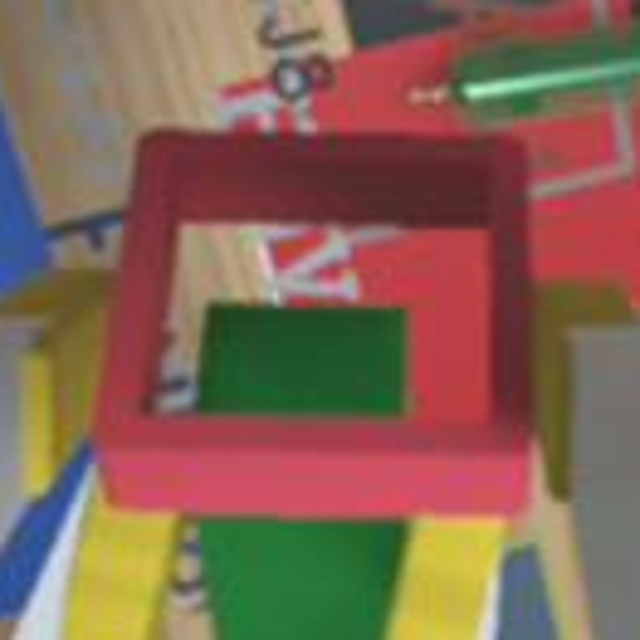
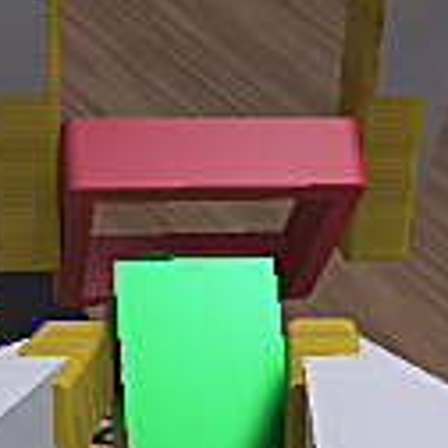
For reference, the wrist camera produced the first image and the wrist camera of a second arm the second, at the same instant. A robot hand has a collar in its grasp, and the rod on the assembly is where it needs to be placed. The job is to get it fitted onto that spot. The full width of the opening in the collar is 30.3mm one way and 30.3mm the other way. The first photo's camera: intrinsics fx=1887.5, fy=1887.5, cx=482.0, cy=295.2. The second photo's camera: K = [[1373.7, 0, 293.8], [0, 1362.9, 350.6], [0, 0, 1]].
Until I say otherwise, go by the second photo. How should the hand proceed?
It's lined up and straight, so push it straight on.
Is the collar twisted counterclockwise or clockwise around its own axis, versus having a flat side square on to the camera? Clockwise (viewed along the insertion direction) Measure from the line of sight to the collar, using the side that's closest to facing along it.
Counterclockwise
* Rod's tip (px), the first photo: (299, 370)
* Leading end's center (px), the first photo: (327, 347)
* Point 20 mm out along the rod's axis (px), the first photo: (289, 233)
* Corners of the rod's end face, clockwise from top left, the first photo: (221, 303), (386, 306), (381, 441), (206, 438)
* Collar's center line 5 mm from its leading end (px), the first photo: (325, 314)
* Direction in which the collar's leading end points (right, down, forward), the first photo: [-0.03, 0.63, 0.77]
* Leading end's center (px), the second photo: (201, 251)
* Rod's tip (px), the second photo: (183, 276)
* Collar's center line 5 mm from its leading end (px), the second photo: (198, 218)
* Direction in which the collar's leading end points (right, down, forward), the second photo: [0.11, 0.94, -0.33]
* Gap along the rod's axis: 3.7 mm
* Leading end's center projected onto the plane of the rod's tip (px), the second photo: (204, 276)
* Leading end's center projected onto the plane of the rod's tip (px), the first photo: (328, 371)
